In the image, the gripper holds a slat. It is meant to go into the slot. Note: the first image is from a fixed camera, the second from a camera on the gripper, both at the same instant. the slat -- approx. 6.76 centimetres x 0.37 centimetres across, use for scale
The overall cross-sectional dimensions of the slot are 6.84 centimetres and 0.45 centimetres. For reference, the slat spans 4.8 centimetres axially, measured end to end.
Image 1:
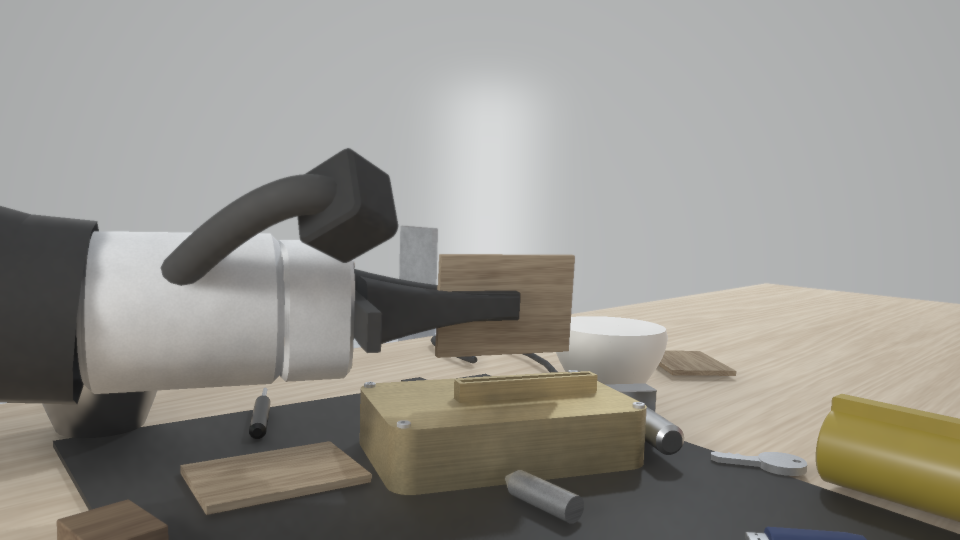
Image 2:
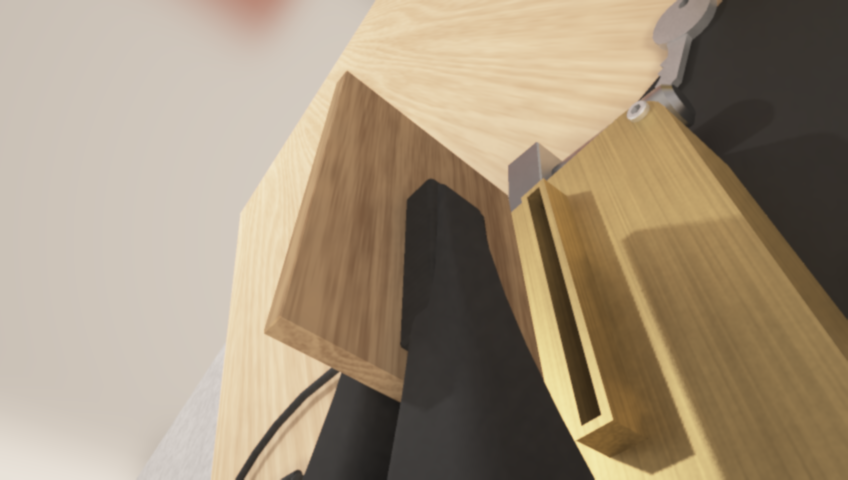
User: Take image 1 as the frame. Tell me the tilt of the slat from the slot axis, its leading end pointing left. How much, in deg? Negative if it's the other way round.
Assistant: 1

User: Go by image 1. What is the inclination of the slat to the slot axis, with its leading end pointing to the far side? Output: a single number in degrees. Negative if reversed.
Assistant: 2

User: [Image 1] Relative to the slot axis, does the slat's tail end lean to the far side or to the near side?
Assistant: near side

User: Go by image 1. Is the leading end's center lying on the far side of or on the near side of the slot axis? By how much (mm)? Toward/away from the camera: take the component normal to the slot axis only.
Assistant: 4.2 mm to the near side

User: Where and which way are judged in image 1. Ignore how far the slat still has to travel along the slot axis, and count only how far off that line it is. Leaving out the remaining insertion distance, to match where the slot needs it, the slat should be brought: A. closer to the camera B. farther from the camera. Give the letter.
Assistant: B

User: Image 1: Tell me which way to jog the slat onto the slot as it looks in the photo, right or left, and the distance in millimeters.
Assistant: Right, 11.9 millimeters

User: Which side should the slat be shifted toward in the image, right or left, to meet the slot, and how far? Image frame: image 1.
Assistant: Right, 11.9 mm
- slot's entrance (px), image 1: (527, 377)
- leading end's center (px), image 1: (503, 353)
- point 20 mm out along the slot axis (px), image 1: (529, 336)
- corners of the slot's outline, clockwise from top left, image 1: (459, 380), (587, 372), (592, 374), (462, 382)
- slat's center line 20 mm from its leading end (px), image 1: (506, 312)
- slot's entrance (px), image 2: (555, 281)
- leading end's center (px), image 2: (521, 302)
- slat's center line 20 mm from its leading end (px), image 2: (444, 250)
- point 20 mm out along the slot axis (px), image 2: (488, 237)
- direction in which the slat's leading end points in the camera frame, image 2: [0.76, 0.51, 0.41]
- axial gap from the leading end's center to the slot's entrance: 11.9 mm
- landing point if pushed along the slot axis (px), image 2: (563, 327)
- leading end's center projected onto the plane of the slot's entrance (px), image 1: (502, 378)
